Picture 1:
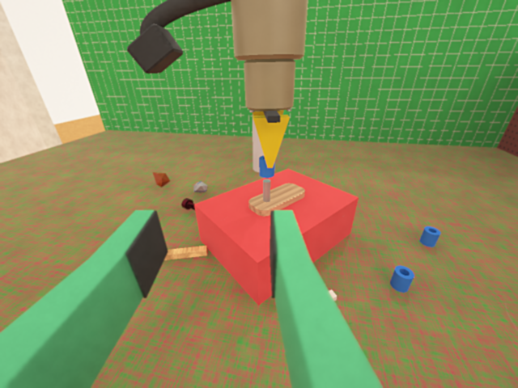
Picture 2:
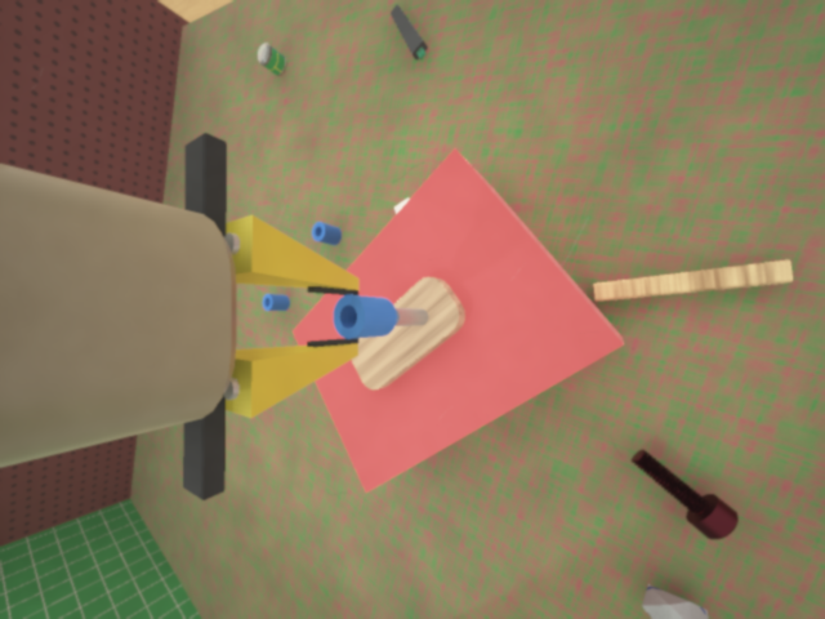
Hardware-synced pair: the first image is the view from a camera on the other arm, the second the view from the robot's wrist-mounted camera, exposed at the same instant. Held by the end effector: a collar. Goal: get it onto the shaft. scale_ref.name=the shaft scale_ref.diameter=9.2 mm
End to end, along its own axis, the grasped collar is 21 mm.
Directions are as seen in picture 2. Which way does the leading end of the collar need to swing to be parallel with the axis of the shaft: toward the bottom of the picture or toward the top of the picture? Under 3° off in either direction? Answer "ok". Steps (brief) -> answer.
Leading end at (381, 316)
20 mm back along its center line: (350, 316)
If it were straight, that would be at (351, 316)
The difference has a component of 0.0 px toward the top of the picture
At about 2.43 px/mm, that's 0.0 / 2.43 = 0.0 mm
Its back end leans asin(0.0 / 20) = 0° that way
So: ok
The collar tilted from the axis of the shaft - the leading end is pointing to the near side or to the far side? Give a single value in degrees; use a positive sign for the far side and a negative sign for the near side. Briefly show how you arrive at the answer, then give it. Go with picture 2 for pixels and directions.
Leading end at (381, 316)
20 mm back along its center line: (350, 316)
If it were straight, that would be at (351, 316)
The difference has a component of 0.2 px to the far side
At about 1.78 px/mm, that's 0.2 / 1.78 = 0.1 mm
Its back end leans asin(0.1 / 20) = 0° that way
So: 0
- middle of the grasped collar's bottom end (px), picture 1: (266, 174)
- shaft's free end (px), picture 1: (266, 180)
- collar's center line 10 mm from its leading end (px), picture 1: (266, 167)
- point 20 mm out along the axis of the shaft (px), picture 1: (266, 165)
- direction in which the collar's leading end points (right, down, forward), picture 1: [0.01, 0.88, 0.47]
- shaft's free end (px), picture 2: (391, 317)
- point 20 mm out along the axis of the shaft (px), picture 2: (363, 317)
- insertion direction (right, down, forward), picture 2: [0.54, 0.00, 0.84]
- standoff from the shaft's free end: 7.8 mm
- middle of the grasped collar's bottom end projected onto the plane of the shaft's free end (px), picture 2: (391, 317)
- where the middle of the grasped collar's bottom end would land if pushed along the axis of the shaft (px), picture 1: (266, 180)
